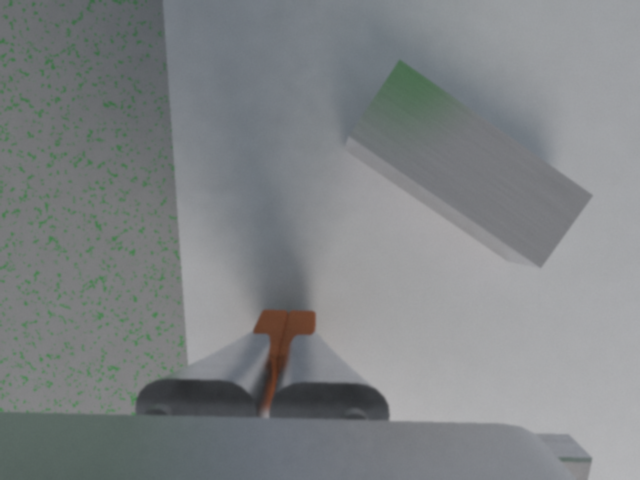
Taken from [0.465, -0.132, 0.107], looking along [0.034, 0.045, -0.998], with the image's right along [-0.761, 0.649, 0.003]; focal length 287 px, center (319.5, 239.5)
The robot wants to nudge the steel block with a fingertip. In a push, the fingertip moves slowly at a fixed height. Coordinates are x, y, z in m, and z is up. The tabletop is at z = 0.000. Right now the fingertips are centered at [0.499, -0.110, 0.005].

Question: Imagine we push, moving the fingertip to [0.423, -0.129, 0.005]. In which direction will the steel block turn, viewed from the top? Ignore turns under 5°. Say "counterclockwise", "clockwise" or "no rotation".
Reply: clockwise

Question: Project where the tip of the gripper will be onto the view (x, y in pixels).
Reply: [417, 152]

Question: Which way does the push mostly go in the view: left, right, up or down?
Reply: up

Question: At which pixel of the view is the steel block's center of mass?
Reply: [459, 170]

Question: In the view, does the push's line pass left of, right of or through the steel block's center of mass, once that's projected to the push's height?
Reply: Left of it
